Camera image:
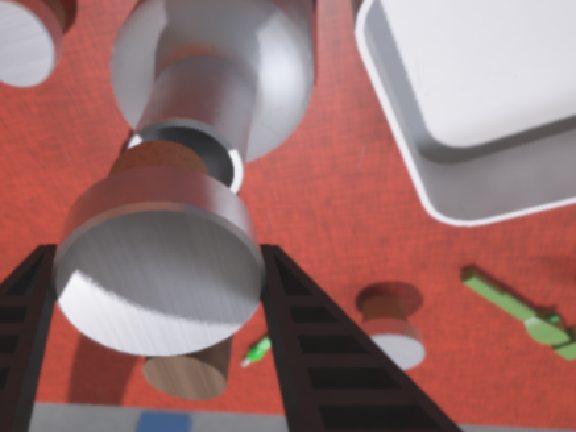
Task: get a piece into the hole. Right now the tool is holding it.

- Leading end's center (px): x=158, y=185
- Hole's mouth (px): x=183, y=169
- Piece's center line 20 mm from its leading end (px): x=158, y=238
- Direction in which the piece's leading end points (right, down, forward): [0.00, -0.61, 0.79]
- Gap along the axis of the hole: 18.5 mm
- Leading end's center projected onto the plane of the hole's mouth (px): x=173, y=140
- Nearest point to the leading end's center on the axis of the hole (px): x=169, y=215
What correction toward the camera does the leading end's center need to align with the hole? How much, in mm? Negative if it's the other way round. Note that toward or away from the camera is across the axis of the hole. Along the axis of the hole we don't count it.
-8.6
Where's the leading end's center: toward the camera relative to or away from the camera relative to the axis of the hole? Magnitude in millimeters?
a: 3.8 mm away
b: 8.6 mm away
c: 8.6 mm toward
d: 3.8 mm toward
c
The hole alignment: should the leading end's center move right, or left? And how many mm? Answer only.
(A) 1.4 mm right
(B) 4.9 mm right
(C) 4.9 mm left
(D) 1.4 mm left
B
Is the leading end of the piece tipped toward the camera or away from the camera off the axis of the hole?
Away
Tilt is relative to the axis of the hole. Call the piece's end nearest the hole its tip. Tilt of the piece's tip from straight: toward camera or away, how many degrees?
Away, 9°
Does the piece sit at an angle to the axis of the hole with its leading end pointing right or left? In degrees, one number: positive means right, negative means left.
-10
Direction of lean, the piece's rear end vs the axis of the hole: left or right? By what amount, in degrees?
10° right
